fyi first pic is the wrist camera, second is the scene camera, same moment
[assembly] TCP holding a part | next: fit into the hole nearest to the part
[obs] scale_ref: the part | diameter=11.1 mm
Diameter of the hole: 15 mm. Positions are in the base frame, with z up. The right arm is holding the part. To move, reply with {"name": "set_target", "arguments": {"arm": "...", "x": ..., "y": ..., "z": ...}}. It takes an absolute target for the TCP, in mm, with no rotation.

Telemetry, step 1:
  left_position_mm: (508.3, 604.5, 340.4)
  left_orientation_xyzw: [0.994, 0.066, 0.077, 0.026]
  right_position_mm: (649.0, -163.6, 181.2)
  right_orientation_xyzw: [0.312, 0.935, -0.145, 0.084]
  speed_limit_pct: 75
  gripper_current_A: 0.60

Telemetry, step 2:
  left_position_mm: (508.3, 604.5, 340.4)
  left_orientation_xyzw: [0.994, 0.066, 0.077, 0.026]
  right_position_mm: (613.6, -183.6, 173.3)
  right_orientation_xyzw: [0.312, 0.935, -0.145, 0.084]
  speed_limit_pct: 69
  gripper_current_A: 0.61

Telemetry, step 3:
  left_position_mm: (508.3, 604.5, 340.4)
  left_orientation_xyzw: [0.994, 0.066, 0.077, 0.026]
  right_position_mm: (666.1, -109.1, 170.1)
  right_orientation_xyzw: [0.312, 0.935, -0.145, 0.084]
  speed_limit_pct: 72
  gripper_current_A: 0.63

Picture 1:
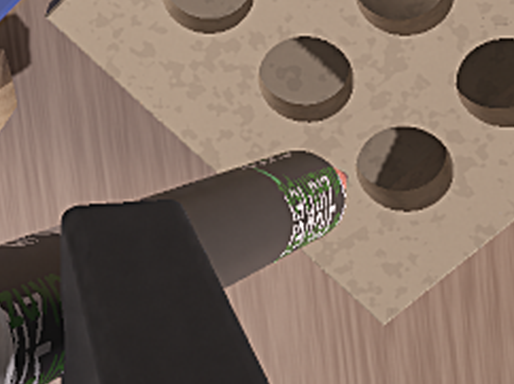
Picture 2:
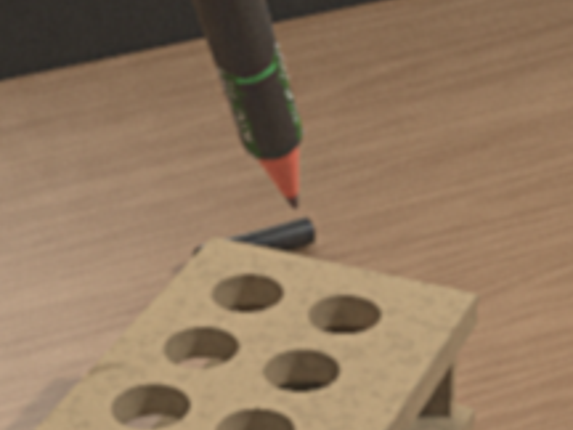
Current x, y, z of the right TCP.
(666.1, -109.1, 170.1)
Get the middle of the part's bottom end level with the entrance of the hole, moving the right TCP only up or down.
{"name": "set_target", "arguments": {"arm": "right", "x": 666.1, "y": -109.1, "z": 135.7}}
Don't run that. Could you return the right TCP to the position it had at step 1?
{"name": "set_target", "arguments": {"arm": "right", "x": 649.0, "y": -163.6, "z": 181.2}}
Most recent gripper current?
0.63 A
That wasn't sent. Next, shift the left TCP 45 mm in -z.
{"name": "set_target", "arguments": {"arm": "left", "x": 508.3, "y": 604.5, "z": 295.4}}
